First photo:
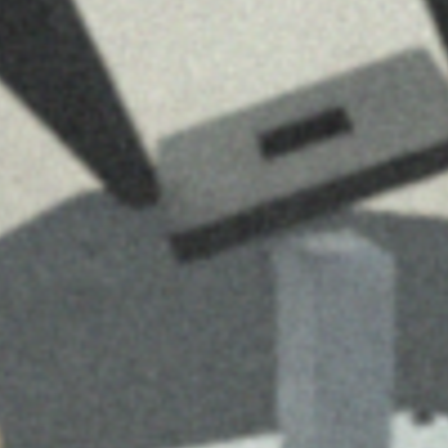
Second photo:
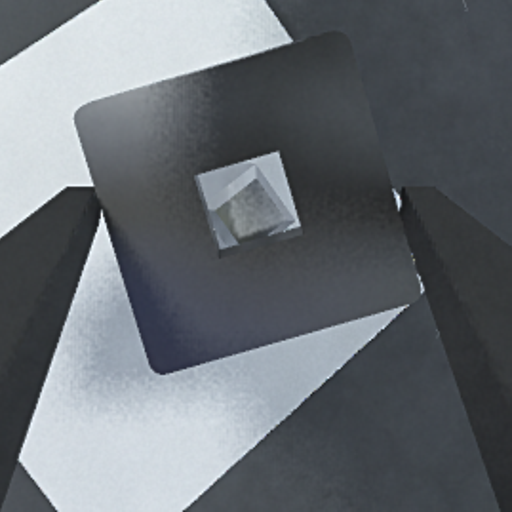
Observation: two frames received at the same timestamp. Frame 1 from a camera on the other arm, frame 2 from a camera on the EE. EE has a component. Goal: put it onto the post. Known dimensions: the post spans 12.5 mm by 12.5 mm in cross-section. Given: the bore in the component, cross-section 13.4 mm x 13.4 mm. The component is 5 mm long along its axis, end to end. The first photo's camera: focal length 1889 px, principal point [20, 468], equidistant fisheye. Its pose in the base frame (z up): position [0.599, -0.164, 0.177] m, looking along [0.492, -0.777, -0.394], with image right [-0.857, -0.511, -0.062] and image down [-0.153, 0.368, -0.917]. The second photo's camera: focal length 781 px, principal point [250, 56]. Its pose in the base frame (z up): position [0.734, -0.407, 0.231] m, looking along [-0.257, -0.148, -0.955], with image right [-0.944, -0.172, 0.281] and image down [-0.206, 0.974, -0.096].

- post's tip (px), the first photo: [334, 242]
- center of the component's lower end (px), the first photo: [315, 163]
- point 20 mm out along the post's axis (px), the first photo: [332, 103]
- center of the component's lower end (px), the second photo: [248, 197]
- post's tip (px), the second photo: [251, 215]
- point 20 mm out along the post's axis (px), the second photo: [289, 228]
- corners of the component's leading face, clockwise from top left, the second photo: [76, 105], [342, 27], [418, 289], [157, 364]
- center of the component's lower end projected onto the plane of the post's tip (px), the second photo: [231, 193]
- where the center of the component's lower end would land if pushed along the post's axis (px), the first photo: [316, 233]
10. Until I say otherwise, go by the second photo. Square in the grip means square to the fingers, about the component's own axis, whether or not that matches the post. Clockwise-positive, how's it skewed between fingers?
-16°
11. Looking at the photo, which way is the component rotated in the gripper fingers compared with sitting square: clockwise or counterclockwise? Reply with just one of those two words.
counterclockwise
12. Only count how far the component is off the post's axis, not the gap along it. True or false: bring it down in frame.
True
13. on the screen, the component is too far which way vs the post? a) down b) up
b
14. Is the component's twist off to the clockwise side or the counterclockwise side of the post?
clockwise
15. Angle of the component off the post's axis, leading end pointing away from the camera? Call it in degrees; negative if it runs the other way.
+13
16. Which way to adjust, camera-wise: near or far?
Far.
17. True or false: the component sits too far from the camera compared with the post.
False
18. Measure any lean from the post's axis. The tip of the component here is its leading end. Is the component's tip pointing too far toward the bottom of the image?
No
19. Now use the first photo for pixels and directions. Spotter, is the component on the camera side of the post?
No
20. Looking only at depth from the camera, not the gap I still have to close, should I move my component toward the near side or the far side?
Toward the near side.
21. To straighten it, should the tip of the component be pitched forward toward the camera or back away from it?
The tip should be pitched forward toward the camera.
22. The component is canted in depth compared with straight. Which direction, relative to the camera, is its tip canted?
Away from the camera
